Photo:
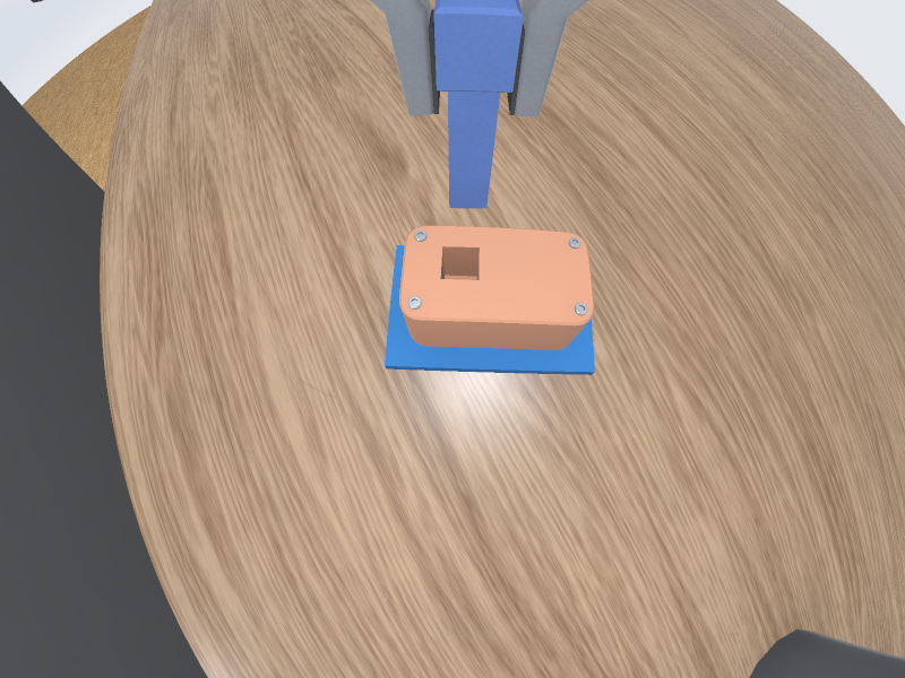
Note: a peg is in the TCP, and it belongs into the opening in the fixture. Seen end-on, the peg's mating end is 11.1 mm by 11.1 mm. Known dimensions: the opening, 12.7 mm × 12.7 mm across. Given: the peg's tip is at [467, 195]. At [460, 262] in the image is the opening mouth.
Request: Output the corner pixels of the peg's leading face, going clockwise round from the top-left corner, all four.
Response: [452, 183], [483, 183], [484, 208], [451, 207]
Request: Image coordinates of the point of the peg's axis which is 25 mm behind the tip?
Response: [470, 137]
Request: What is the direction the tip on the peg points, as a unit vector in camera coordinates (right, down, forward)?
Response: [-0.02, 0.28, 0.96]
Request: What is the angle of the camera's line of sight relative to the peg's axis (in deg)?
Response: 38
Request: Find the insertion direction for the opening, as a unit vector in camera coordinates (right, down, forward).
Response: [-0.01, 0.29, 0.96]
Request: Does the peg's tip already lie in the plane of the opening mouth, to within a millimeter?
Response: No
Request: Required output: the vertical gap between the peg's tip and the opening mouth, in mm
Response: 21
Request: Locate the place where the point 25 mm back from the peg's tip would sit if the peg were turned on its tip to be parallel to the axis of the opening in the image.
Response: [469, 137]
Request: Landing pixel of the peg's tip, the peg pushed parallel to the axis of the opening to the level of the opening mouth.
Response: [466, 232]
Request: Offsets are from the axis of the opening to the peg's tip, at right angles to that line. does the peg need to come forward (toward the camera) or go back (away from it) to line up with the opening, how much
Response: forward, 13 mm
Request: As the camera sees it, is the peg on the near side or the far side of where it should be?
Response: the far side
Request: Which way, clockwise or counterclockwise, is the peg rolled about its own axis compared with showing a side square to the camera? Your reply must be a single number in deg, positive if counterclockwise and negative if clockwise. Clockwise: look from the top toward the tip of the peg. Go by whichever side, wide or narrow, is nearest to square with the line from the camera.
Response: 3
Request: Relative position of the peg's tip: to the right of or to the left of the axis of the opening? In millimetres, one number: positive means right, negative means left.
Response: 2
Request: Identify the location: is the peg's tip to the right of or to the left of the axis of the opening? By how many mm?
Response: 2 mm right
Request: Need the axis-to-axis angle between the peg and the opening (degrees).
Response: 1
